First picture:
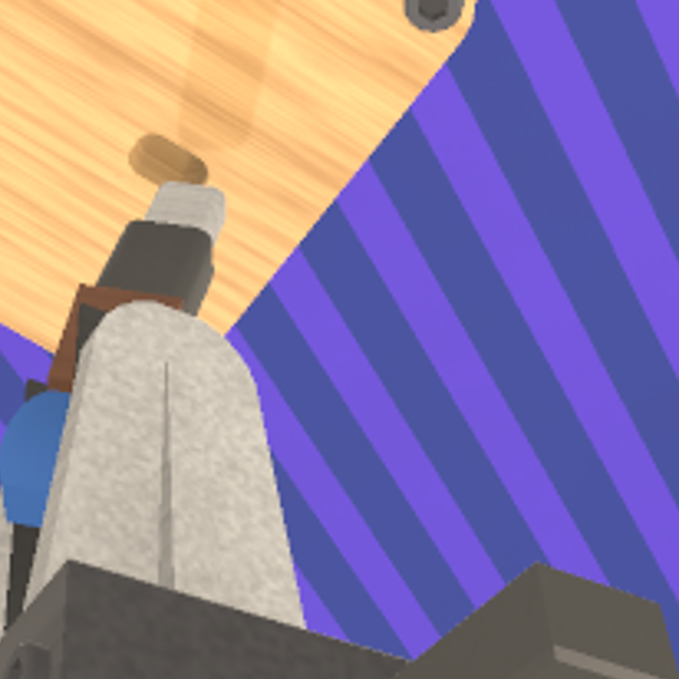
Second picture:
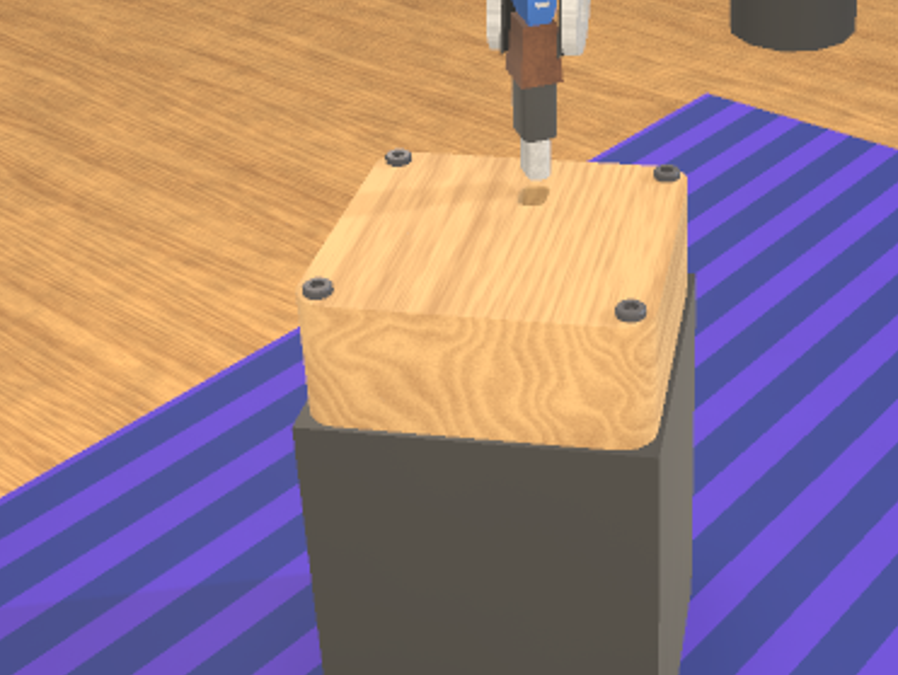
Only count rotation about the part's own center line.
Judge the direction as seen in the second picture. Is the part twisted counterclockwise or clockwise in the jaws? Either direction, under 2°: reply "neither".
counterclockwise
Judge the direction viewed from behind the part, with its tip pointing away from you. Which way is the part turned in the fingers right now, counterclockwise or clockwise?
counterclockwise
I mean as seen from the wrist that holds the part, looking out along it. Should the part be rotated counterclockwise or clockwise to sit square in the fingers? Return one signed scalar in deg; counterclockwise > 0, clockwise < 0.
-31
